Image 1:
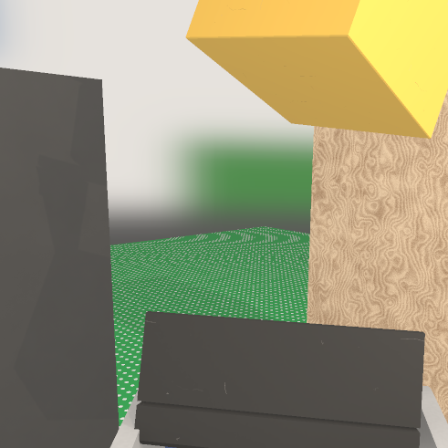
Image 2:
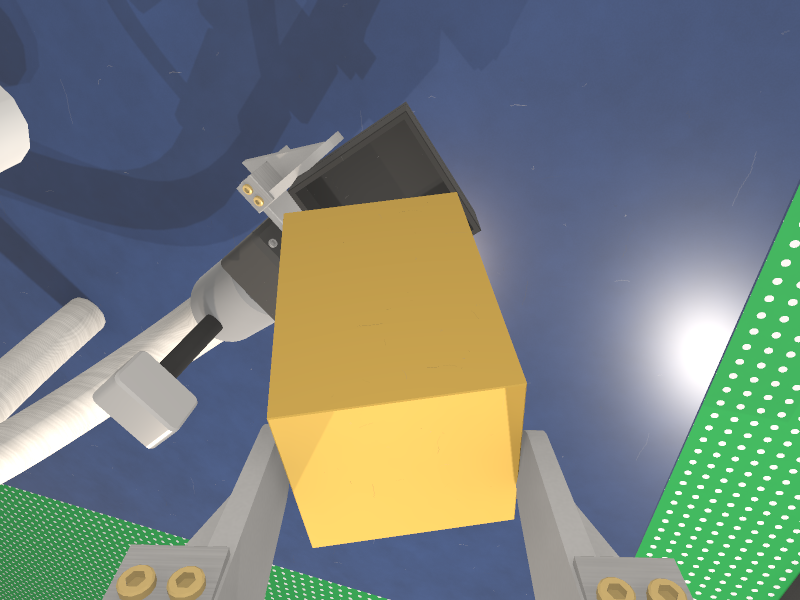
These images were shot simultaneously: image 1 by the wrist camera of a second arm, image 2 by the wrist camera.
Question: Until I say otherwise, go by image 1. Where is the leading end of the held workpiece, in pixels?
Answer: (312, 90)

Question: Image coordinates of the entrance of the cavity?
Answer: (294, 322)

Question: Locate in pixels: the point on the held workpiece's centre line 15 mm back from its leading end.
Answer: (328, 43)

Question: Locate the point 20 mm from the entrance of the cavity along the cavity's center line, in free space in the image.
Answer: (300, 253)

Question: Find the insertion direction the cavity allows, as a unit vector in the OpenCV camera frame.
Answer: [-0.07, 0.99, -0.09]

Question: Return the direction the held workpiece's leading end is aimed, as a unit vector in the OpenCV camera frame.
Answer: [-0.33, 0.94, -0.03]

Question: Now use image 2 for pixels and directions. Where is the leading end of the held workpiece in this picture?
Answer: (379, 271)

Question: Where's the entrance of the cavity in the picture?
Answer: (385, 211)

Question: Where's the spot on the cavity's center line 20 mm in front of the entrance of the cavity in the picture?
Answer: (384, 225)

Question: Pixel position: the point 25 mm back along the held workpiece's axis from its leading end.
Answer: (385, 318)

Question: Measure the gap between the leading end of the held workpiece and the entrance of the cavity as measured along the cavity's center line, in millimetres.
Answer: 69.2

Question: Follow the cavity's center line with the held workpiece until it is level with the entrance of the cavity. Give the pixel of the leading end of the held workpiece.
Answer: (385, 211)

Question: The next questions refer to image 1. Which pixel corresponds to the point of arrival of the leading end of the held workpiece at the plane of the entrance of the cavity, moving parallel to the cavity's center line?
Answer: (295, 322)

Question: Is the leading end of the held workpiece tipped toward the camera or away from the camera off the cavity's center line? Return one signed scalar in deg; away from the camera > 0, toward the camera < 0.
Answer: 3

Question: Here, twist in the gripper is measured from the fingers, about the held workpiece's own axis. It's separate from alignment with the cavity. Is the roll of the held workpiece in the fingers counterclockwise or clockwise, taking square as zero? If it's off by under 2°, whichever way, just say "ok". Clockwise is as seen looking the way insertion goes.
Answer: Counterclockwise

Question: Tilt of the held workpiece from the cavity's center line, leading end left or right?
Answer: Left

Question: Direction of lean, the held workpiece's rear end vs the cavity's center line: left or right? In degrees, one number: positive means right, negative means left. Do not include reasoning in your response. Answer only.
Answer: 15

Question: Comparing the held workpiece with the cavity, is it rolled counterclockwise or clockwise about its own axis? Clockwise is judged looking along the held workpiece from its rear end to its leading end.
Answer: Clockwise
